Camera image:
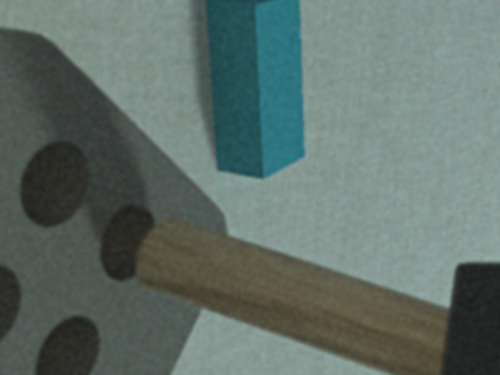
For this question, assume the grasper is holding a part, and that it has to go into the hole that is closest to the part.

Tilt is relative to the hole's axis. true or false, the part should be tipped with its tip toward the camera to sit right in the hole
false
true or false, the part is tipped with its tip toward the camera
true
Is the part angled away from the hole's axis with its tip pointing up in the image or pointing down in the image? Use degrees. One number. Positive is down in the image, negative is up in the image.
-6
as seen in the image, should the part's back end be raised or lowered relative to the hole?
it should be raised.
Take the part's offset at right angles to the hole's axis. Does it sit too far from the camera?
Yes.
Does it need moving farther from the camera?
No.
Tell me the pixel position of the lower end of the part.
(151, 249)
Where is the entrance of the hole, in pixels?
(129, 242)
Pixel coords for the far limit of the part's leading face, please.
(165, 252)
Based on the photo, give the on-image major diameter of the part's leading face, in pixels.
49 px
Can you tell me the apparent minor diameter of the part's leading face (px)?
27 px
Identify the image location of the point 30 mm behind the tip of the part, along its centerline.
(368, 324)
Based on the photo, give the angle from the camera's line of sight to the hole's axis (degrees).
51°
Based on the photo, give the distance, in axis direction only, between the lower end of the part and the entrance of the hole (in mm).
2 mm
